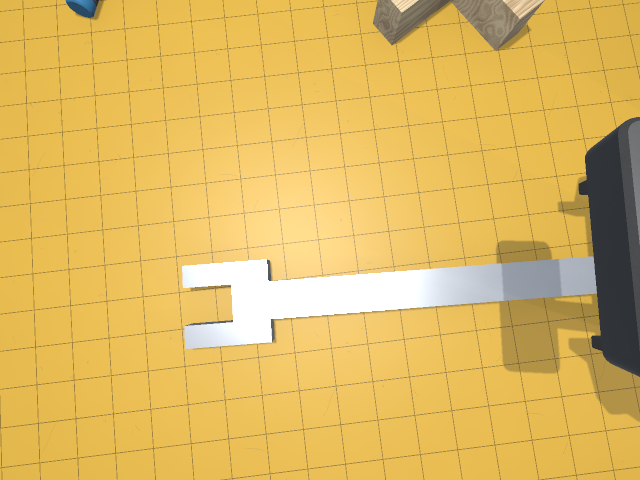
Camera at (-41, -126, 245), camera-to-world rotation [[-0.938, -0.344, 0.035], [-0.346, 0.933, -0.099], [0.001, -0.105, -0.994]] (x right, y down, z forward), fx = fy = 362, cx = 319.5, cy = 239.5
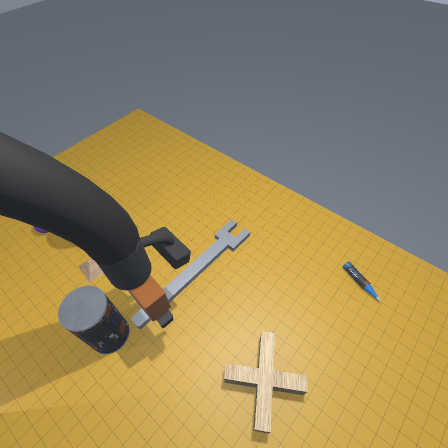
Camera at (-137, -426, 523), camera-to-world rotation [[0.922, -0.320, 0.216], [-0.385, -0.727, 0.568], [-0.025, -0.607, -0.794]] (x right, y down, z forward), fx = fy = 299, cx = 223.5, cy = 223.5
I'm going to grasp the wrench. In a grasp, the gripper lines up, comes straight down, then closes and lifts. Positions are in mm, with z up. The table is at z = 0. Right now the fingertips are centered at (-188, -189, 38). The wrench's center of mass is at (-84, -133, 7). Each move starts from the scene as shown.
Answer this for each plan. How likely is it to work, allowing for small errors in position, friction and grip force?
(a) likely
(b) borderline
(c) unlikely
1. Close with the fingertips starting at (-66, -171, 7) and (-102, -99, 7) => a
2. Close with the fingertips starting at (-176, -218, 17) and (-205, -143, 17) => c
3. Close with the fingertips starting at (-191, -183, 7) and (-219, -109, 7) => c
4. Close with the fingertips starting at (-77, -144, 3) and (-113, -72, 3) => b
